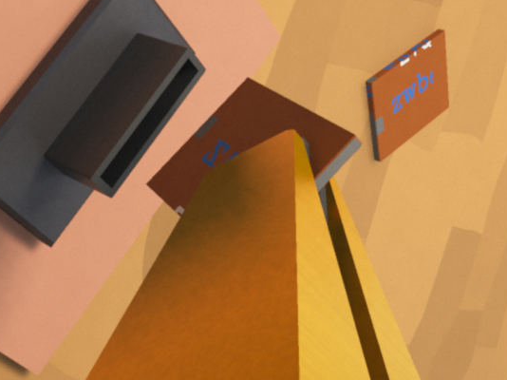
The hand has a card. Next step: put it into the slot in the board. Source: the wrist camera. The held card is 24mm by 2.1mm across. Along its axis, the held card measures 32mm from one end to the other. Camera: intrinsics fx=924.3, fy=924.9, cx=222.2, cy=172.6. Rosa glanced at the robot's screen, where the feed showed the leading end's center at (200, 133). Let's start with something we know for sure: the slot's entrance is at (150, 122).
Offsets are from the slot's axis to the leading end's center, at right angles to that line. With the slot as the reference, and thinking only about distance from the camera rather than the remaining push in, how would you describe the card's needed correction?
Closer to the camera

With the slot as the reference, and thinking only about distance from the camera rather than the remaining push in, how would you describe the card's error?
Further from the camera than the target

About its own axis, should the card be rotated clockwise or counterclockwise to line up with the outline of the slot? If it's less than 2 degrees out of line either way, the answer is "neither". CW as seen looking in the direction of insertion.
neither

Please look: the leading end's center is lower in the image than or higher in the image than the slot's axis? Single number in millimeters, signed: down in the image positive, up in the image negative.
-1.2

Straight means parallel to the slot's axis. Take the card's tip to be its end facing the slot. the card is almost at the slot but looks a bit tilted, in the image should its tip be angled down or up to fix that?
its tip should be angled down.

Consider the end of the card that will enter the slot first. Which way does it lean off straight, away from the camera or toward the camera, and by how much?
Away from the camera, 17°

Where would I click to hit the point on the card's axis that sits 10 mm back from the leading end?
(227, 153)

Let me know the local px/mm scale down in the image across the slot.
5.9

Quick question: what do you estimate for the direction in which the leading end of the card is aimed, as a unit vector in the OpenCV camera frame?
[-0.43, -0.33, 0.84]

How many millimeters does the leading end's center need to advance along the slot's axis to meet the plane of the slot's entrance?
10.3 mm

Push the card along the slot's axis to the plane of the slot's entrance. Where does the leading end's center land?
(159, 118)

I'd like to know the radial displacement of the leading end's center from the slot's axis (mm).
2.0
